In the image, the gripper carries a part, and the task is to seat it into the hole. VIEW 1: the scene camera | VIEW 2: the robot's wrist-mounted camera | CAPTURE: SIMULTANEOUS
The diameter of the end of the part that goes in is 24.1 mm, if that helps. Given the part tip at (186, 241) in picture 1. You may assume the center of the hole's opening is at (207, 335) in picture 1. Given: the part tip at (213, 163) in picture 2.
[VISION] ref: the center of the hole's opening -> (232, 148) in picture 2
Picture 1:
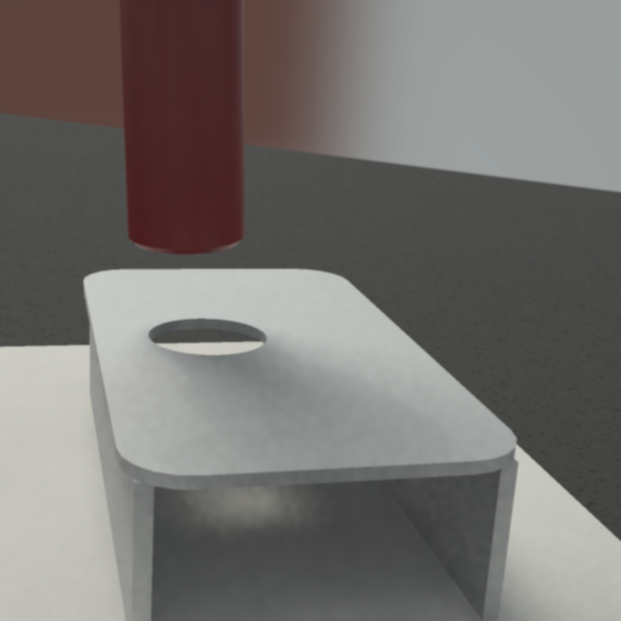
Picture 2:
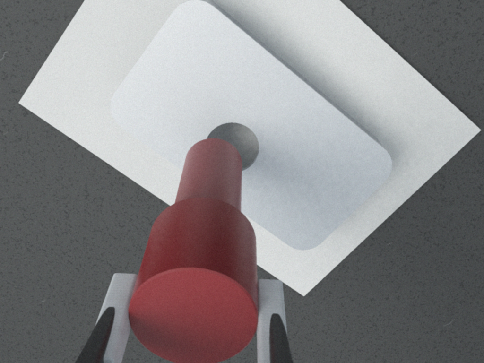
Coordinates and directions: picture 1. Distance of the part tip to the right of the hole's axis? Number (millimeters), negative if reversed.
-5

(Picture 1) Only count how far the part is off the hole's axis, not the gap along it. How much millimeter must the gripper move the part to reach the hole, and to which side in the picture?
5 mm to the right

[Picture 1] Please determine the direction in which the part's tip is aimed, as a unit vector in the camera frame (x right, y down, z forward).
[-0.02, 0.95, 0.31]

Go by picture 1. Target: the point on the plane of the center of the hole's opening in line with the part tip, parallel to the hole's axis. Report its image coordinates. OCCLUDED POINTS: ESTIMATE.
(184, 326)

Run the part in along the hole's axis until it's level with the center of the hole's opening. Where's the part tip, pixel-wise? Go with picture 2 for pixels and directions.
(215, 146)

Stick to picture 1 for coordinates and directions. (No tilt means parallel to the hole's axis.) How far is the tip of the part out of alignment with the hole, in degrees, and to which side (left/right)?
2.8 degrees, right

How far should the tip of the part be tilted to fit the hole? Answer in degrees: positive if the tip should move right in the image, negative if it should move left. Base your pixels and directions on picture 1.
-2.8°

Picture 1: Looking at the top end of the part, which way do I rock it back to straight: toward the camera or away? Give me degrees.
Away from the camera, 1.6°

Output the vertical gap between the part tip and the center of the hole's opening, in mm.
19

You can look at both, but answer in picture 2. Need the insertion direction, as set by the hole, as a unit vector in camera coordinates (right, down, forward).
[-0.01, -0.43, 0.90]

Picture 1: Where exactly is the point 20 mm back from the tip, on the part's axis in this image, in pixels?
(184, 145)

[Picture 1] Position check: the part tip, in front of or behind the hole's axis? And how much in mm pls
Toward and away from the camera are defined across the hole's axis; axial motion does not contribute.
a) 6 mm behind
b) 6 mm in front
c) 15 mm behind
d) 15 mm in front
a

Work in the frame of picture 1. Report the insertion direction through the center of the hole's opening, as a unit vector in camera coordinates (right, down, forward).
[-0.06, 0.96, 0.28]

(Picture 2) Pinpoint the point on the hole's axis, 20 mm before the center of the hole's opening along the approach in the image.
(231, 165)

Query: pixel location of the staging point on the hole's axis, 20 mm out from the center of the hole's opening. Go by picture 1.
(211, 242)

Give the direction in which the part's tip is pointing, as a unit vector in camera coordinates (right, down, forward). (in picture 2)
[0.01, -0.48, 0.88]
